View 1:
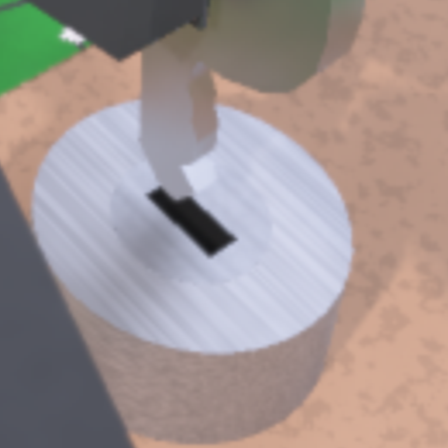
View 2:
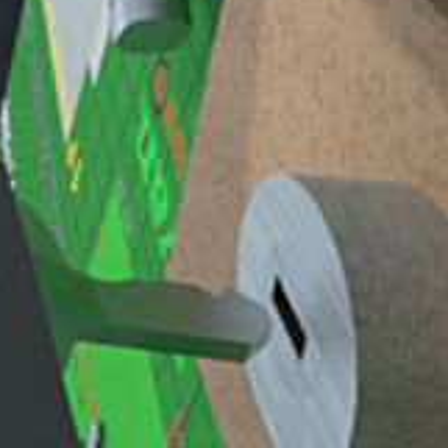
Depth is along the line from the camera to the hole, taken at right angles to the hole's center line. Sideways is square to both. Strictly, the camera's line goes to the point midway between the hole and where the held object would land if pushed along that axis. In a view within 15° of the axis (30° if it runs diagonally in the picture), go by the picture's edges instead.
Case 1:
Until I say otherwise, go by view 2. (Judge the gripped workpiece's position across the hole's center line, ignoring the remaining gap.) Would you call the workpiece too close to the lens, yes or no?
Yes

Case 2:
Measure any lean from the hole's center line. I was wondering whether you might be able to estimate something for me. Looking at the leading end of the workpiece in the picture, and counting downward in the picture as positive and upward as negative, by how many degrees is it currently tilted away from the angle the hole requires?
+4°

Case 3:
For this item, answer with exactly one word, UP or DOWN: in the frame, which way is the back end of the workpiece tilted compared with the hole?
UP

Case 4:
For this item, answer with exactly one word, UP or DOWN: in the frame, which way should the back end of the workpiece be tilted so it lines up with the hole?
DOWN

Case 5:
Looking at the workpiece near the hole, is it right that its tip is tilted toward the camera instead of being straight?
No

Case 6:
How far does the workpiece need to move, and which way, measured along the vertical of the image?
0.9 mm toward the top

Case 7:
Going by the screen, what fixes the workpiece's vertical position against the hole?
Bring it higher
